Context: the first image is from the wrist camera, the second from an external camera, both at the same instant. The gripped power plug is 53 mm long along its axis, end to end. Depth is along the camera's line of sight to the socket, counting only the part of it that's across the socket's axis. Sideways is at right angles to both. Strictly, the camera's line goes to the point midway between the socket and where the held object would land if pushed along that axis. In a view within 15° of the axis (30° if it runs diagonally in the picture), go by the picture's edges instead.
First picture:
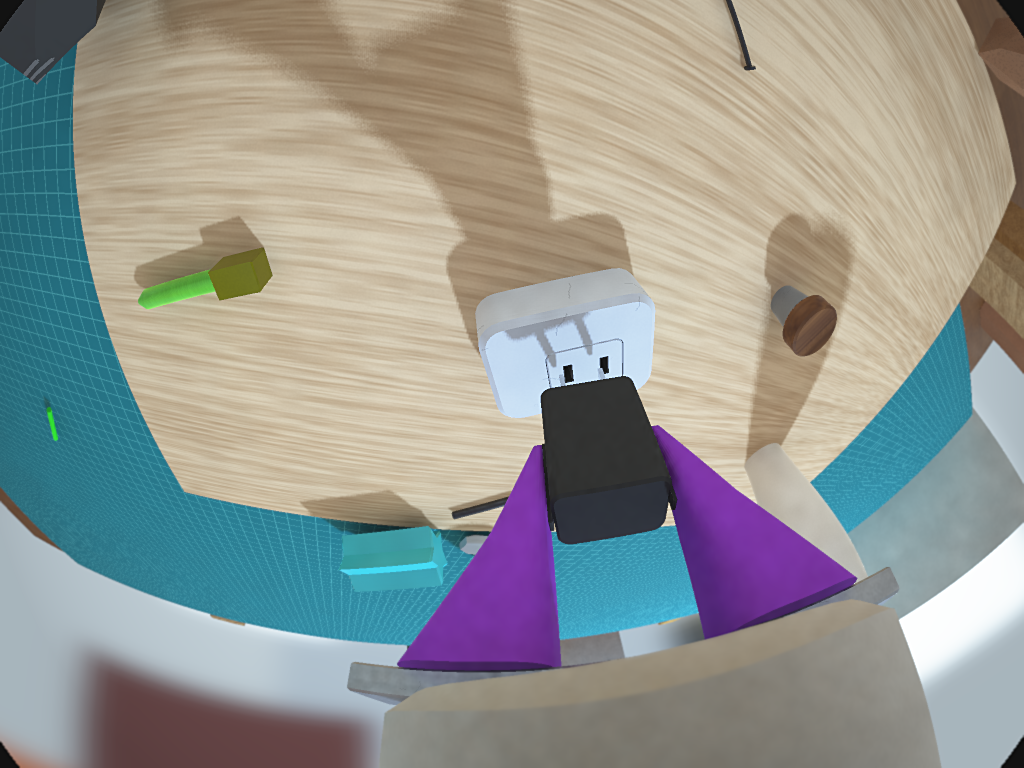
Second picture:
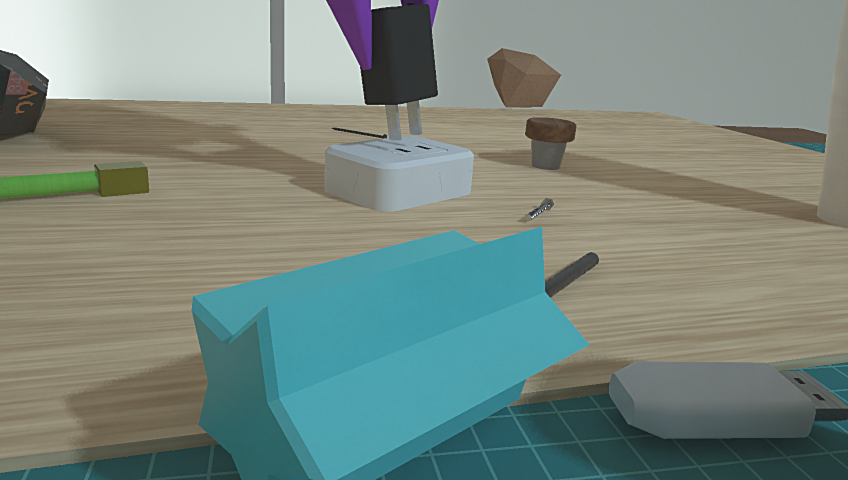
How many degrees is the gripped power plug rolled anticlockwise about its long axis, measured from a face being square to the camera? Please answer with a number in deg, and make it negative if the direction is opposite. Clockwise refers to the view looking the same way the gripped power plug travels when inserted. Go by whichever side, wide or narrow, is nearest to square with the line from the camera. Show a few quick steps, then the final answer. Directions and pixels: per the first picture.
Across its tip, its midline runs from (559, 381) to (602, 374)
Square to the camera, that would run from (560, 383) to (602, 373)
So it's rolled about 6° clockwise
Final answer: -6
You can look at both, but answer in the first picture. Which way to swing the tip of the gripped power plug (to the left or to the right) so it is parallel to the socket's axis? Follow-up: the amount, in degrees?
4° left
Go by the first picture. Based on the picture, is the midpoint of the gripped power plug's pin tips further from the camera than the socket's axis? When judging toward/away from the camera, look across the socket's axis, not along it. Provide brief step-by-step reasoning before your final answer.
The first picture: tip at (581, 378), socket at (586, 369)
The second picture: tip at (406, 137), socket at (413, 148)
Let g be the gap along the axis, d the offset away from the first picture's camera, and s the offset to the right in the first picture
s ≈ -2.7 mm
In the first picture it looks 1.9 mm out along the axis: 0.71 g + 0.71 d + 0.01 s = 1.9
In the second picture it looks 4.7 mm out along the axis: 0.98 g - 0.11 d + 0.17 s = 4.7
Solving: g = 5.0 mm, d = -2.3 mm
Final answer: no
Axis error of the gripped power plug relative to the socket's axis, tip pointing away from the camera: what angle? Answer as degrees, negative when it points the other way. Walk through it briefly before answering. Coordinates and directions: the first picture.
Tip at (581, 378)
50 mm back along its center line: (610, 504)
If it were straight, that would be at (630, 514)
The difference has a component of 13.2 px nearer to the camera
At about 1.67 px/mm, that's 13.2 / 1.67 = 7.9 mm
Its rear end leans asin(7.9 / 50) = 9° that way, so its tip points further from the camera
Final answer: 9
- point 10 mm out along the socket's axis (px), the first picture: (594, 390)
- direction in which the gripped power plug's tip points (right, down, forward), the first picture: [0.00, -0.60, 0.80]
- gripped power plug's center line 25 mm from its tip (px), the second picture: (399, 78)
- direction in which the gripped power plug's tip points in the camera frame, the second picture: [0.11, 0.95, 0.30]
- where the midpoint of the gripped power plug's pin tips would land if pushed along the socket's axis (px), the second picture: (405, 148)
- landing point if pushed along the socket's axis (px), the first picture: (577, 368)
